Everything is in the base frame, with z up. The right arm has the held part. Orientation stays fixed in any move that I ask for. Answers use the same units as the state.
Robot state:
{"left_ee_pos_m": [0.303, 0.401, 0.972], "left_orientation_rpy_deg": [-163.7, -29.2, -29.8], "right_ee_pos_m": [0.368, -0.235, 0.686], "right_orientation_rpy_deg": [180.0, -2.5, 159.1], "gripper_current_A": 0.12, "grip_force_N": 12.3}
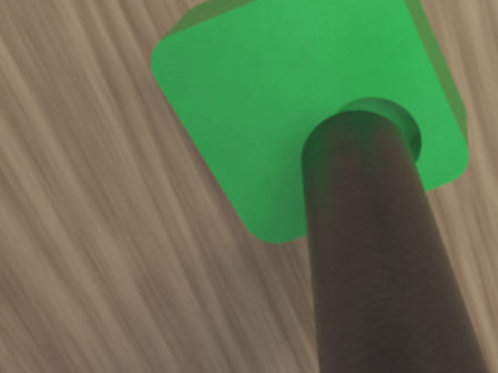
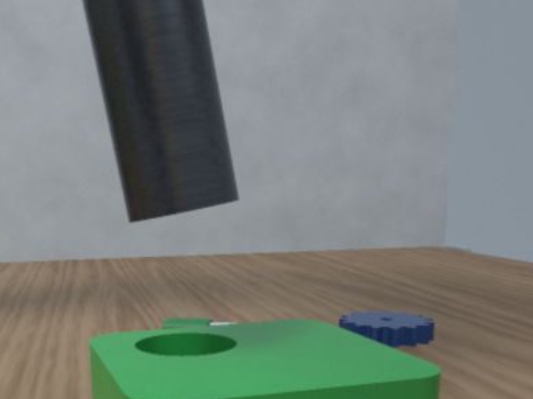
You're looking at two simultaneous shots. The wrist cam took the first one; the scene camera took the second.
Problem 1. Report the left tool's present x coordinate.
0.303 m
